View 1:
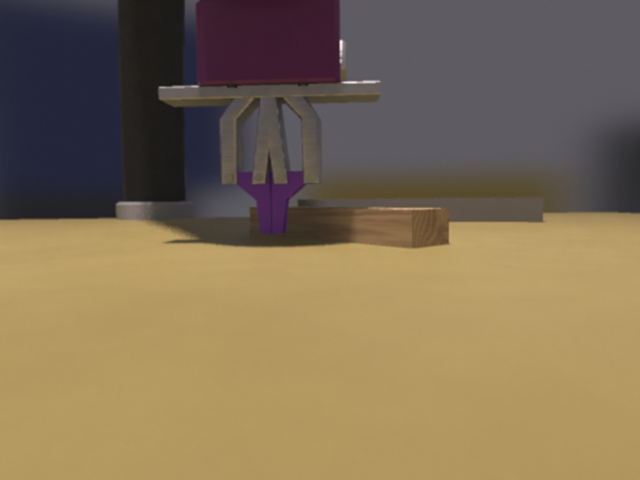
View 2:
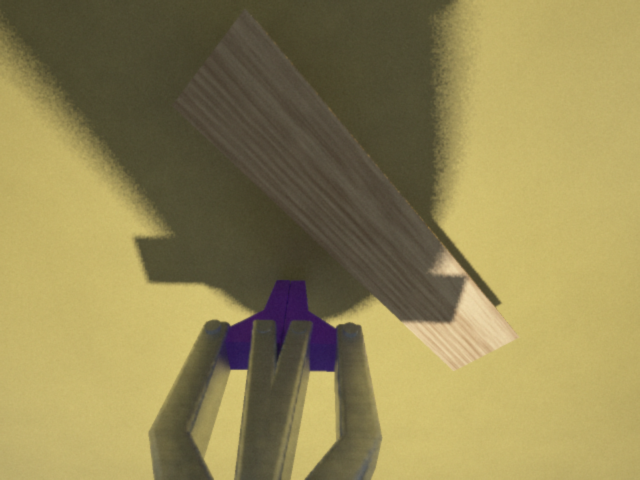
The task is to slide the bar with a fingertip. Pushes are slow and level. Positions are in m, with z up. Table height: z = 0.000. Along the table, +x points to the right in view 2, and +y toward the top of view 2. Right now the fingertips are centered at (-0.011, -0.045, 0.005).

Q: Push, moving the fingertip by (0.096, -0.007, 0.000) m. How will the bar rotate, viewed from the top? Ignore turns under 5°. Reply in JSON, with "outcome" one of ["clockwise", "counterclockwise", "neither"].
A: {"outcome": "counterclockwise"}

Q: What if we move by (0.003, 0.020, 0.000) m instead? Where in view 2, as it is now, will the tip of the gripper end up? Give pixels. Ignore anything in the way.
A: (295, 248)
